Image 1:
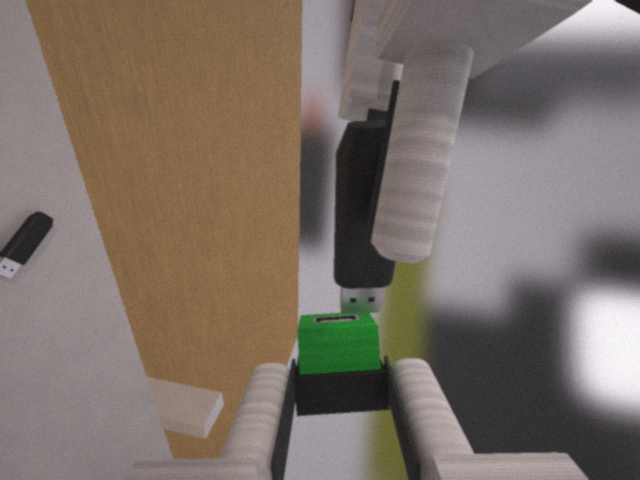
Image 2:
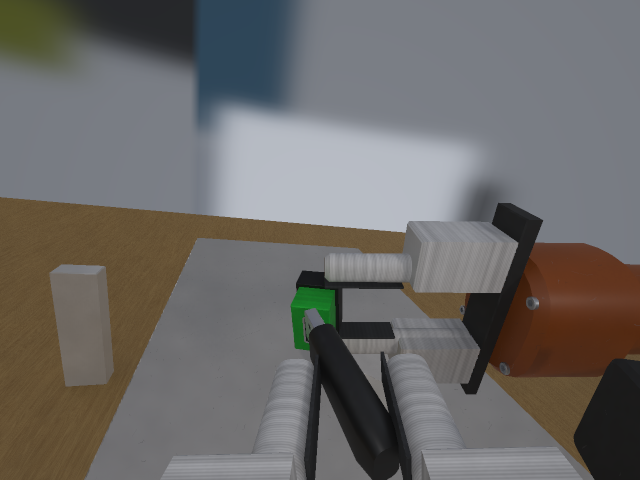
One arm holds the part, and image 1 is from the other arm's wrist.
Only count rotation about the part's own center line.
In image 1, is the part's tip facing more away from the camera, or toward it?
away
